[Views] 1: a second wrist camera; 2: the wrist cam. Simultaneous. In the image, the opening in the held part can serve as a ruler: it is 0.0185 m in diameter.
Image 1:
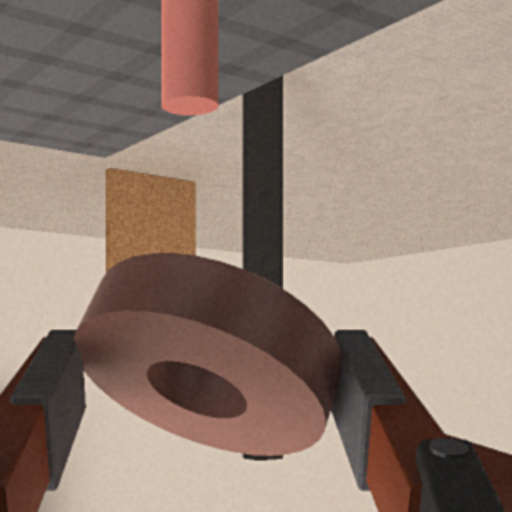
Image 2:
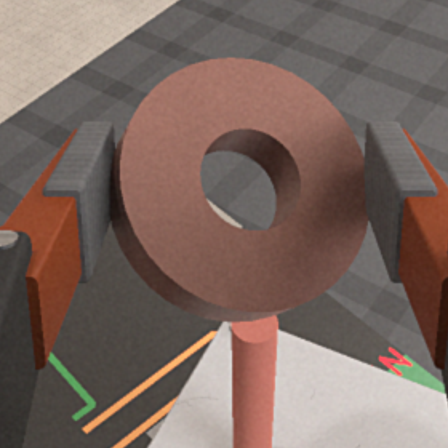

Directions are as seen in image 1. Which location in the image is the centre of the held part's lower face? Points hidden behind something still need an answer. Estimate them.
x=218, y=335

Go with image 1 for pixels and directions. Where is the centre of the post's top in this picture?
x=190, y=106

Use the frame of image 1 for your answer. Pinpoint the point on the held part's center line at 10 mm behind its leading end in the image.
x=199, y=382

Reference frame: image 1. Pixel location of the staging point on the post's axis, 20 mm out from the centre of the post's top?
x=190, y=214

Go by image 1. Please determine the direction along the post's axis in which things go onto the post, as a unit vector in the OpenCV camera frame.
[0.00, -1.00, 0.00]

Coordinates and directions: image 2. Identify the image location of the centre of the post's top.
x=254, y=323

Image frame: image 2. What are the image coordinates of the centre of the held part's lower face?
x=230, y=197

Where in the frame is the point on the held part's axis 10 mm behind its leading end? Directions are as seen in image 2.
x=248, y=181

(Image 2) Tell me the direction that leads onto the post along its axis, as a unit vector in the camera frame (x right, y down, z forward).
[0.00, 0.74, 0.67]

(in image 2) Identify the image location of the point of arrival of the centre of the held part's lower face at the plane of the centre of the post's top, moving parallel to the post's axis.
x=231, y=334

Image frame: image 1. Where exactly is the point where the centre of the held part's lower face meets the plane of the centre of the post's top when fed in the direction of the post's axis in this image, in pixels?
x=218, y=100

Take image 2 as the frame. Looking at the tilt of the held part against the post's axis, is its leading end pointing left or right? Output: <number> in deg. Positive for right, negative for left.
-19

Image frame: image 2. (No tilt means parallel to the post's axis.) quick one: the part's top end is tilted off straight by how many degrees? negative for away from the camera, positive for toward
+28°

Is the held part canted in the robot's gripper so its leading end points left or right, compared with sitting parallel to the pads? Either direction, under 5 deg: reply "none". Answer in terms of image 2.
left

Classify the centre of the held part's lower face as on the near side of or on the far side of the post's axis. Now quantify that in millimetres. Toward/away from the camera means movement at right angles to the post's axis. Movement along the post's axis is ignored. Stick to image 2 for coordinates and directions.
3 mm to the near side

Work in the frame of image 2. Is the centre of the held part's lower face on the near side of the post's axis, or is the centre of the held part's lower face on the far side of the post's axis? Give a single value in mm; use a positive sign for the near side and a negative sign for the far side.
3
